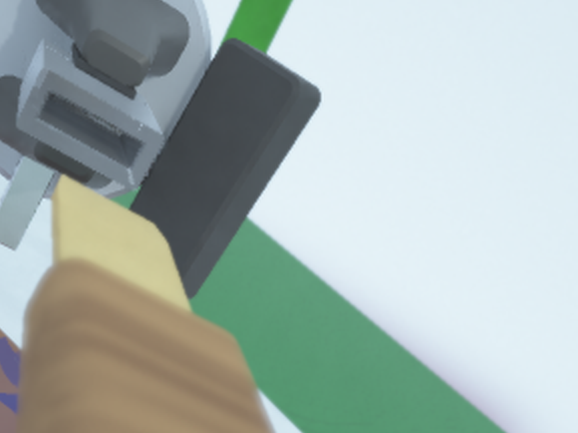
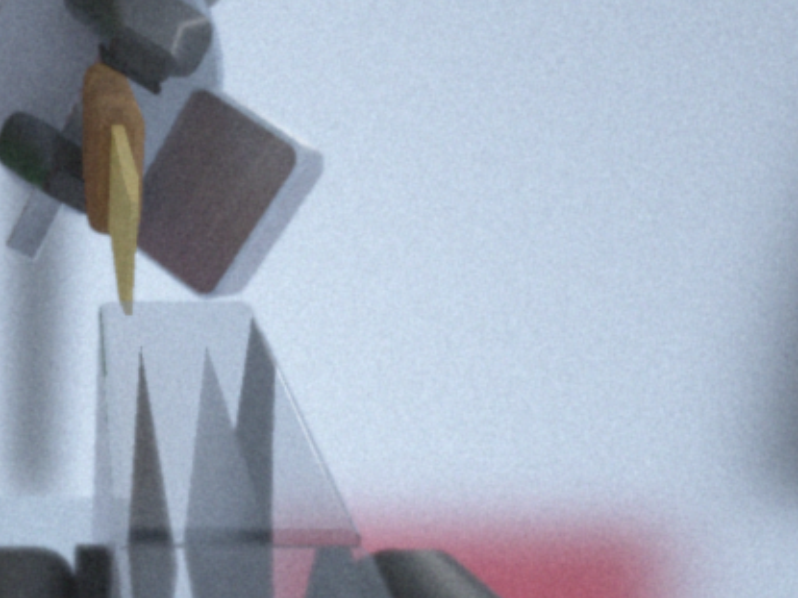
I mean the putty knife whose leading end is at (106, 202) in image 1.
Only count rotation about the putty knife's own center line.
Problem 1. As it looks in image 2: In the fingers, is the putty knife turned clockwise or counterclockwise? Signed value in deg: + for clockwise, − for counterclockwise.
-27.7

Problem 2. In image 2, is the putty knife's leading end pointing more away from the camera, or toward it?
toward

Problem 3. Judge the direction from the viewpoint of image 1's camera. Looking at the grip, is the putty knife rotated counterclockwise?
no
